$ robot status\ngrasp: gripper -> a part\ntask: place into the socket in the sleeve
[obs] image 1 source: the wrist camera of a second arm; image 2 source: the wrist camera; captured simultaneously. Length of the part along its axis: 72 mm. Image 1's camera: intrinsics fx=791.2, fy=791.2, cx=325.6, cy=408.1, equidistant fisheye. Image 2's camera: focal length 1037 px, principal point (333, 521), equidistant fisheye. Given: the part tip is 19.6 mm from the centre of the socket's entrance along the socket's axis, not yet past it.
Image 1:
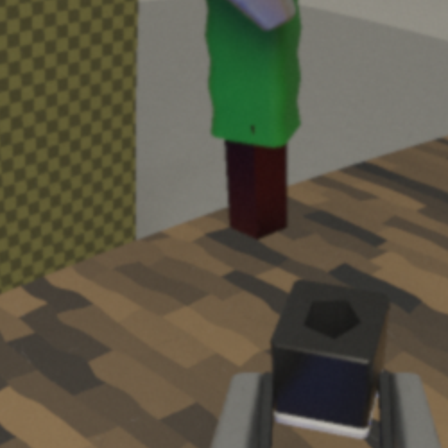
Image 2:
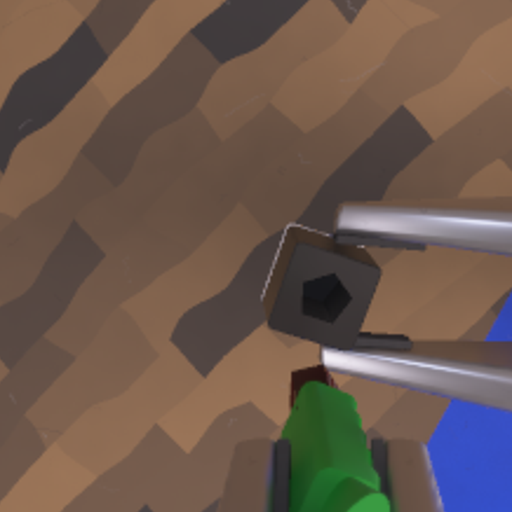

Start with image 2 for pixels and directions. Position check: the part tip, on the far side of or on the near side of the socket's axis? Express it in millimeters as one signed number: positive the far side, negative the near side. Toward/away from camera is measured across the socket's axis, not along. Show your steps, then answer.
Image 2: tip at (312, 387), socket at (324, 298)
Image 1: tip at (259, 223), socket at (331, 317)
Let g be the gap along the axis, d the offset away from image 2's camera, and s the offset to the right in image 2
s ≈ -8.4 mm
In image 2 it looks 14.2 mm out along the axis: 0.27 g + 0.96 d + 0.07 s = 14.2
In image 1 it looks 16.0 mm out along the axis: 0.71 g - 0.32 d - 0.62 s = 16.0
Solving: g = 19.7 mm, d = 9.9 mm
Answer: 9.9
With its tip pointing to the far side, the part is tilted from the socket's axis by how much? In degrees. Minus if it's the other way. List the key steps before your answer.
If it were straight, the part would be seen about 20° from end-on
It's seen about 18° from end-on
Its tail end leans 20 - 18 = 2° to the near side, so its tip points to the far side
Answer: 2
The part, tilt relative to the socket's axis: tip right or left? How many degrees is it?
right, 2°
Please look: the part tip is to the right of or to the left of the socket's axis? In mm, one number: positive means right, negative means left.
-8.4
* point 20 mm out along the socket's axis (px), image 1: (333, 232)
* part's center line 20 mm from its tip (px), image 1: (255, 119)
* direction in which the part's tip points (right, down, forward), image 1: [-0.02, 0.66, 0.75]
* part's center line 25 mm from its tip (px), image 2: (321, 433)
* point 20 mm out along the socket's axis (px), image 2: (337, 324)
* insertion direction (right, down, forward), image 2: [-0.12, -0.44, 0.89]
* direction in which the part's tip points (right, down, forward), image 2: [-0.07, -0.43, 0.90]
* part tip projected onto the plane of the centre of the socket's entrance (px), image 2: (302, 356)
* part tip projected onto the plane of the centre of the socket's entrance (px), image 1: (264, 305)
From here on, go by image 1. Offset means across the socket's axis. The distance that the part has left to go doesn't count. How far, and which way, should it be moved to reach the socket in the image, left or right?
12.5 mm right
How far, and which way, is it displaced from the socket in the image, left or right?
12.5 mm left
